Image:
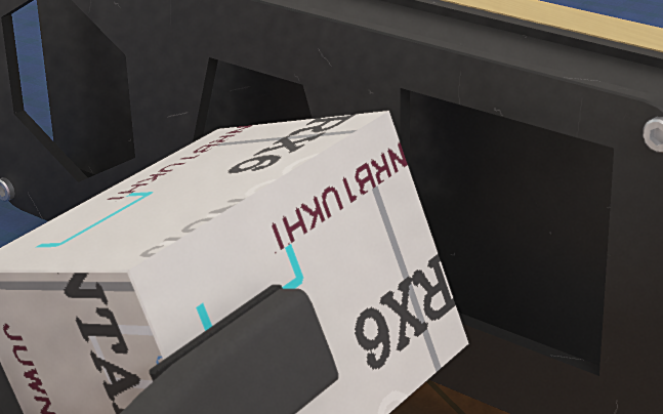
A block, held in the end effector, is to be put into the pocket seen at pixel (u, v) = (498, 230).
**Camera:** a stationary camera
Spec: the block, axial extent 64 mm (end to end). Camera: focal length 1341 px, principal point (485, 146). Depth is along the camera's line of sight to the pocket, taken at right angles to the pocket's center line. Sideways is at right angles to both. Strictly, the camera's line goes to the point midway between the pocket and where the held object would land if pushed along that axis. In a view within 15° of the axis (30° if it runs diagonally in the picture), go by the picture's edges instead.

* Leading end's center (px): (340, 232)
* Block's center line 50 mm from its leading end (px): (155, 359)
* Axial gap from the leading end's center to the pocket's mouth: 20.3 mm
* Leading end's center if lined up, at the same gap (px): (439, 270)
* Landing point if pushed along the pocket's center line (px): (402, 196)
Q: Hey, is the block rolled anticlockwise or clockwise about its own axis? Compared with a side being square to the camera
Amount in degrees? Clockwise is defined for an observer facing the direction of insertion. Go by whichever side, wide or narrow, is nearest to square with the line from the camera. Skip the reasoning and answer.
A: Clockwise, 22°
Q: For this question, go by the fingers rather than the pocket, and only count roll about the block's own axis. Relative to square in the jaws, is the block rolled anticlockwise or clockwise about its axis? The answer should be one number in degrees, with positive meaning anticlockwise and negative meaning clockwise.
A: -1
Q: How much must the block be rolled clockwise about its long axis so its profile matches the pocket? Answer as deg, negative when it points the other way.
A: +19
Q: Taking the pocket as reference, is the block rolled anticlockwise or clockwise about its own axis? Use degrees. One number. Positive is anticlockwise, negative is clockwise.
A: +19
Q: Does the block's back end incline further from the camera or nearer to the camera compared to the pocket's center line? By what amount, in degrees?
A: Further, 3°
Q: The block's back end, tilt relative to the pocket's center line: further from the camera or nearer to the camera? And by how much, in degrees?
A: Further, 3°
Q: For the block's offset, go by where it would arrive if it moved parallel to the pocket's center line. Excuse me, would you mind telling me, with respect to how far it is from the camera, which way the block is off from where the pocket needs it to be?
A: Too far from the camera
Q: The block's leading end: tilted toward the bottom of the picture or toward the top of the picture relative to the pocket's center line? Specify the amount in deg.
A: Up, 3°
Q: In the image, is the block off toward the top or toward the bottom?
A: Top
